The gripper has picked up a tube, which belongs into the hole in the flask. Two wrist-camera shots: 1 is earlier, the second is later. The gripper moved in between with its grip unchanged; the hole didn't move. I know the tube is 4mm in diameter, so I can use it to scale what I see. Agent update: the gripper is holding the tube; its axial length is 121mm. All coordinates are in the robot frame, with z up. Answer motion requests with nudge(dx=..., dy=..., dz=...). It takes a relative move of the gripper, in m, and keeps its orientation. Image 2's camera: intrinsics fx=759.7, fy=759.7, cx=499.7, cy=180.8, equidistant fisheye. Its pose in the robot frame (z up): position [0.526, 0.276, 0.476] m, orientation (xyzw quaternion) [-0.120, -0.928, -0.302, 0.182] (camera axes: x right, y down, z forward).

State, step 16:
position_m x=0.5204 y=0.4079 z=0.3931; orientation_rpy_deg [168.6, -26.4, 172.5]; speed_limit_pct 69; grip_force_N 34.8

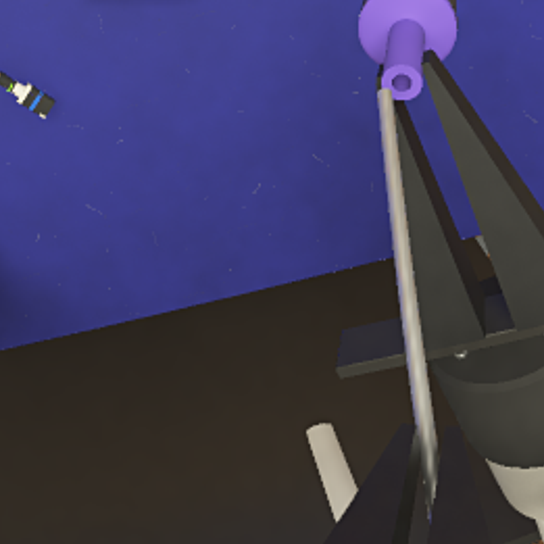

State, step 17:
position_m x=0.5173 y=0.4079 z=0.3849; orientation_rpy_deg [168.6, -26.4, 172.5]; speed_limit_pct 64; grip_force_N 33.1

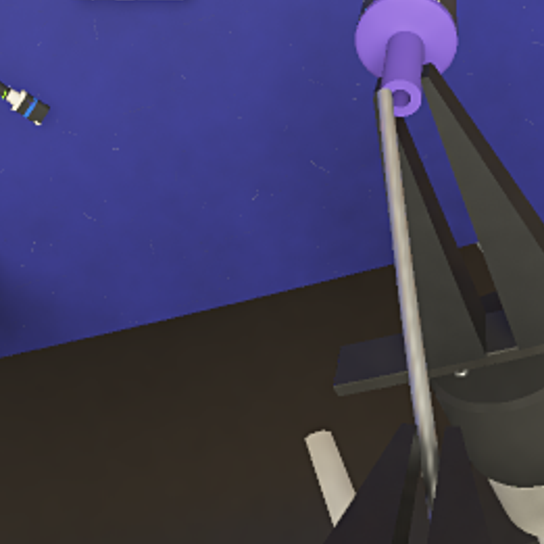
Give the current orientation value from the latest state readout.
[168.6, -26.4, 172.5]

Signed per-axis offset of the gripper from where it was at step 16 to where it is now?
x=-0.0031 y=0.0000 z=-0.0082
